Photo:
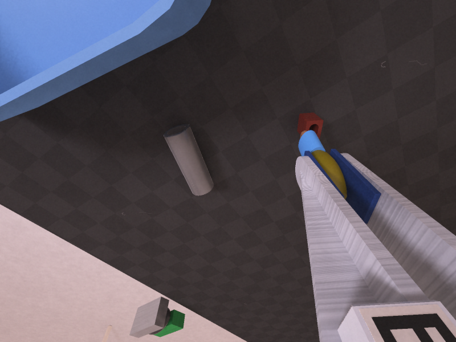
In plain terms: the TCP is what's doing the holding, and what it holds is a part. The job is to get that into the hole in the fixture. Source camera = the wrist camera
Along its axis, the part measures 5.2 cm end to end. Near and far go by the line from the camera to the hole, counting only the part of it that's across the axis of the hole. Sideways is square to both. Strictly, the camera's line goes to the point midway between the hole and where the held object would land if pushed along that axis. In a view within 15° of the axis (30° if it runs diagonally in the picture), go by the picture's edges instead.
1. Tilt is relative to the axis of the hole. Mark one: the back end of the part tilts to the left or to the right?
left

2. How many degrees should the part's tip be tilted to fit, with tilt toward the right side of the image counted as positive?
-9°

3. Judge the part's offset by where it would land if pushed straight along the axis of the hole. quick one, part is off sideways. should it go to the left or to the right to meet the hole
to the right

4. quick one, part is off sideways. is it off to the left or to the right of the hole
to the left

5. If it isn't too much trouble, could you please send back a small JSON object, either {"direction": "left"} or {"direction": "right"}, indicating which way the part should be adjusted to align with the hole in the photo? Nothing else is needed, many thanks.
{"direction": "right"}

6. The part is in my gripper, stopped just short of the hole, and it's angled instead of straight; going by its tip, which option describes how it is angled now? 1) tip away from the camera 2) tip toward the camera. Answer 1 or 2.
2
